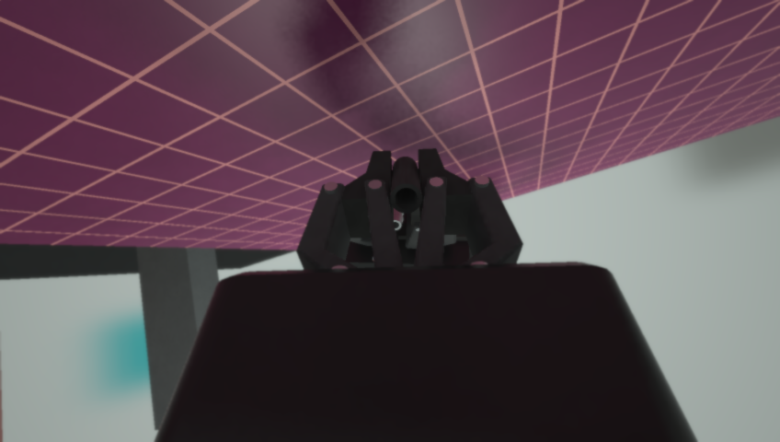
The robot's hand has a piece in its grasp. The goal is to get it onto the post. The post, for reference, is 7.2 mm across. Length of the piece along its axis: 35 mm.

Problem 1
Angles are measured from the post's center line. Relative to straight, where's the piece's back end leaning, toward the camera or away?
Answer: It's leaning toward the camera.
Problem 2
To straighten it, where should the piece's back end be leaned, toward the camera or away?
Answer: It should be leaned away from the camera.
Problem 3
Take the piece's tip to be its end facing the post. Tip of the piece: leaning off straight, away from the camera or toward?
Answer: Away
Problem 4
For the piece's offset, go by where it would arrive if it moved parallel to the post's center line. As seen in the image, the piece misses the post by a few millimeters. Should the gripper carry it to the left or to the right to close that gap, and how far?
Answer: To the left, 2 mm
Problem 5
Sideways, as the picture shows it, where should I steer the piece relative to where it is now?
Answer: Further left
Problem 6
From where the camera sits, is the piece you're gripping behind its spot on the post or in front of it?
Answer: In front
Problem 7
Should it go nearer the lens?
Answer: No
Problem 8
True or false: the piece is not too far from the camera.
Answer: True
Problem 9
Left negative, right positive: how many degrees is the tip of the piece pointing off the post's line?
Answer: -2.1°
